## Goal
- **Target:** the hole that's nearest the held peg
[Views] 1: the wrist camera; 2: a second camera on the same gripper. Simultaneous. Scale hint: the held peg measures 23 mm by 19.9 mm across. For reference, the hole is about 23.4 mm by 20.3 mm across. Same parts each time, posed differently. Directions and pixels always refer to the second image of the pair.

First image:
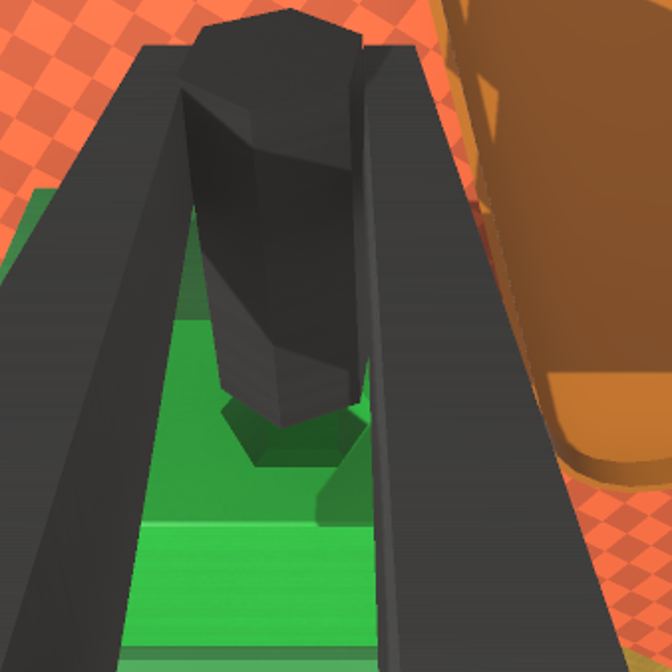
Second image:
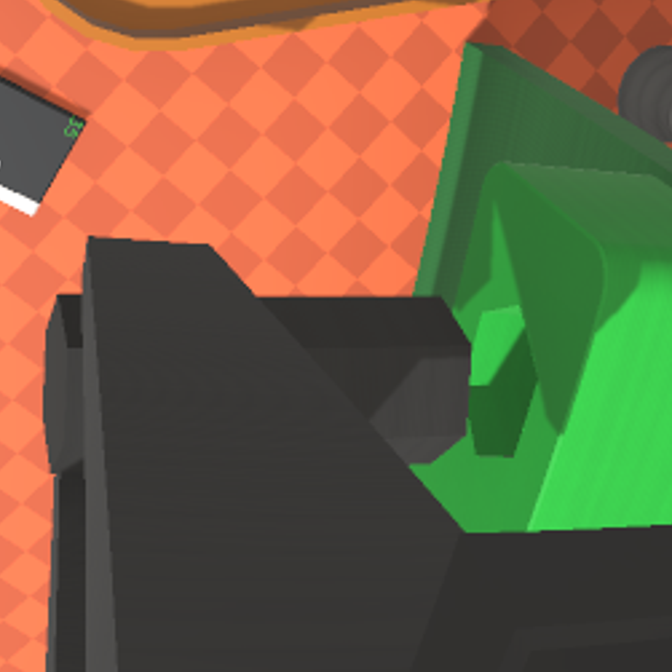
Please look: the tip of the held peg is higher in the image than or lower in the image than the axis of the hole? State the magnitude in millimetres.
0 mm
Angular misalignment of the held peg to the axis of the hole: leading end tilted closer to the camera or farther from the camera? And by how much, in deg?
farther, 2.1°
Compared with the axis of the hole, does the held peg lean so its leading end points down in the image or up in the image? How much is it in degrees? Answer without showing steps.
up, 3.5°
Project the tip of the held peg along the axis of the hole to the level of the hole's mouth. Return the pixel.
(497, 382)

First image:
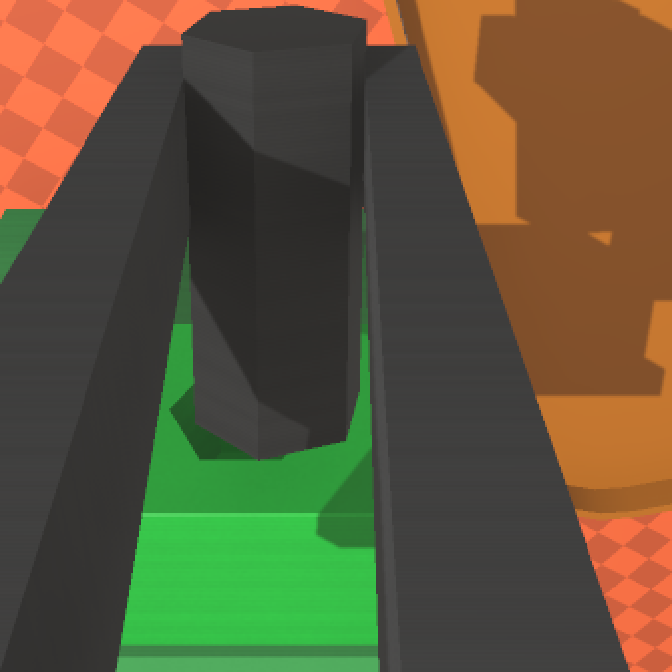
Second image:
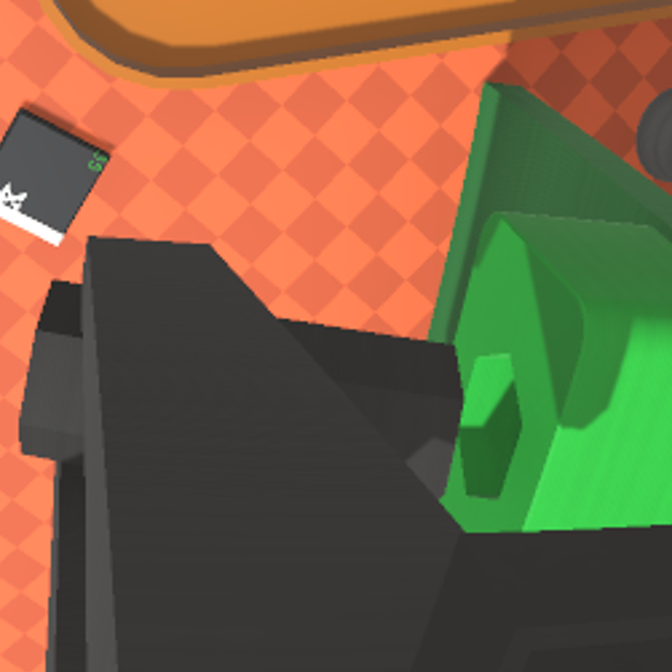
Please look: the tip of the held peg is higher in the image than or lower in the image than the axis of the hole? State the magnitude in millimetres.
lower, 1 mm
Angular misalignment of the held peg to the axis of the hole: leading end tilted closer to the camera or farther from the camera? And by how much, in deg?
closer, 7.8°
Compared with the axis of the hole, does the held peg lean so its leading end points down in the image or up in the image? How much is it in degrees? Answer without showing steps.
down, 5.0°
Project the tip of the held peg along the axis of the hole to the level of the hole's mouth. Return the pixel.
(531, 438)

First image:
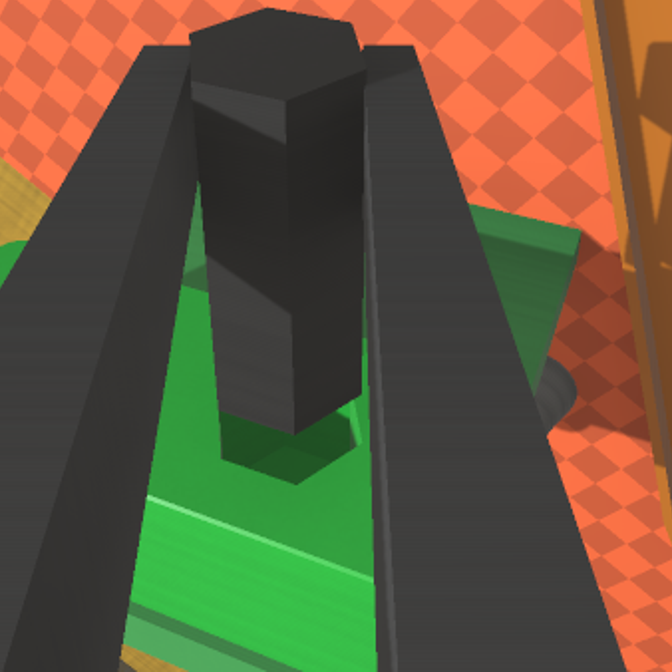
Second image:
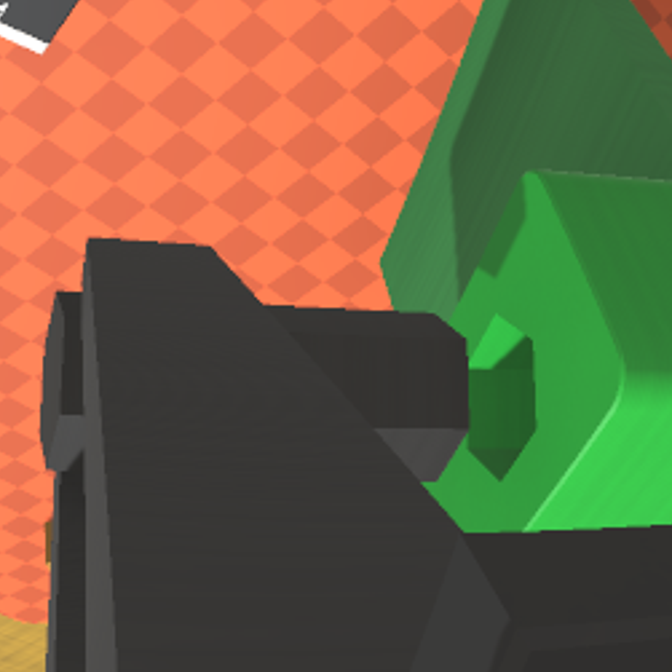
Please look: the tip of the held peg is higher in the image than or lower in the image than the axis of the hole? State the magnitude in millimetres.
0 mm
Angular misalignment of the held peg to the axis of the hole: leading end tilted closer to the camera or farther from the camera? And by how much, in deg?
closer, 0.2°
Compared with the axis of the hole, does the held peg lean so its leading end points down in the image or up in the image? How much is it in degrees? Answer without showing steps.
down, 0.1°
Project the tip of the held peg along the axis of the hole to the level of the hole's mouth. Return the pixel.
(499, 397)

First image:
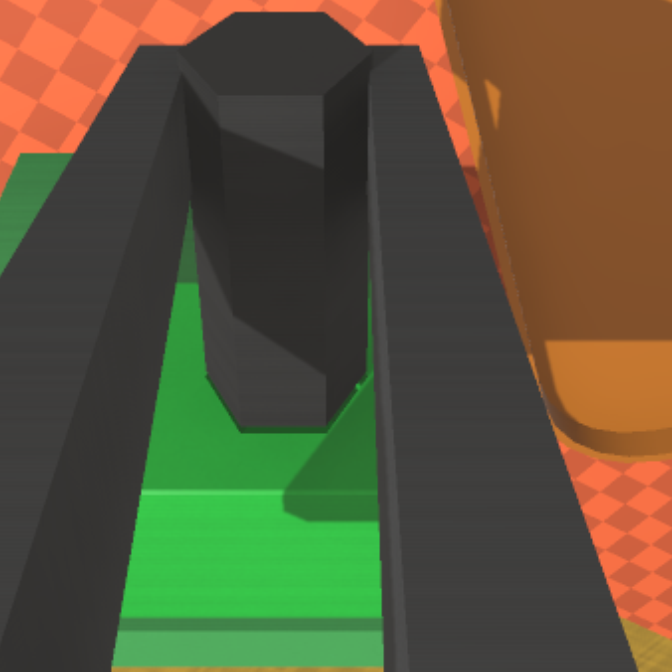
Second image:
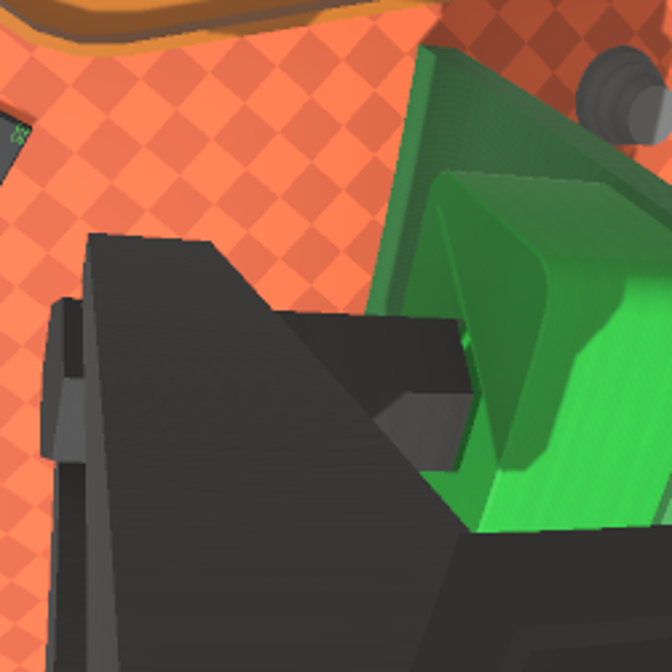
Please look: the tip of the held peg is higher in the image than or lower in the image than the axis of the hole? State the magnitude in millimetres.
0 mm
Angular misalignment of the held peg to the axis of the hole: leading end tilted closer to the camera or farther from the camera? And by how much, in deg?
0.0°
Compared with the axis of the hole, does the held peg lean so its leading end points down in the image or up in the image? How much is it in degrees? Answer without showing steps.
0.0°
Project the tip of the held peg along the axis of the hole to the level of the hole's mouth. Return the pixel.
(443, 396)

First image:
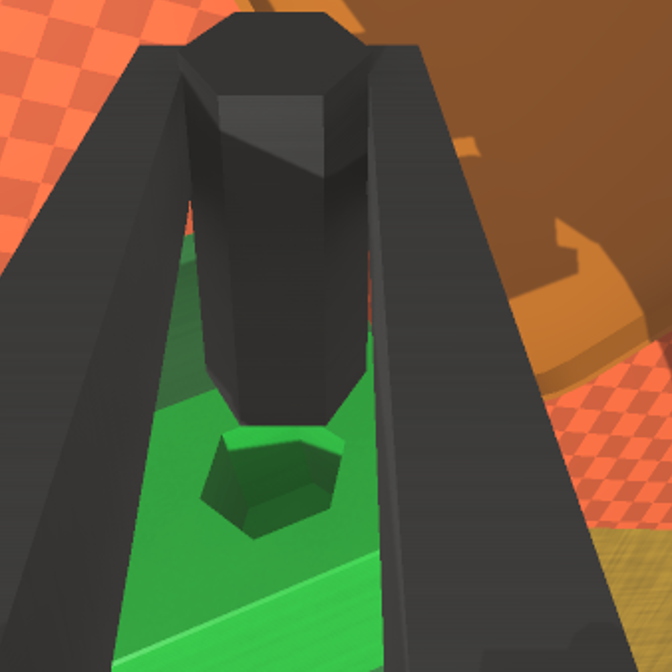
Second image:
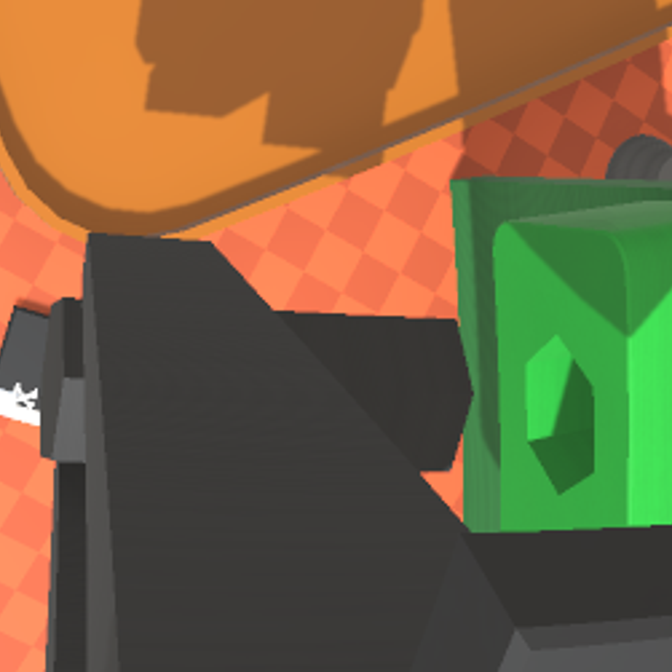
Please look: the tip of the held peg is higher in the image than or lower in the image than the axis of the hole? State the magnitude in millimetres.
higher, 6 mm
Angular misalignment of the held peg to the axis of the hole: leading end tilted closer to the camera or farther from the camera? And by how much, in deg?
farther, 3.7°
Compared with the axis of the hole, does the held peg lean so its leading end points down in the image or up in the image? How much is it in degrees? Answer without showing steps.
down, 9.3°
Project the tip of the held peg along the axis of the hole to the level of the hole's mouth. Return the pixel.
(558, 374)
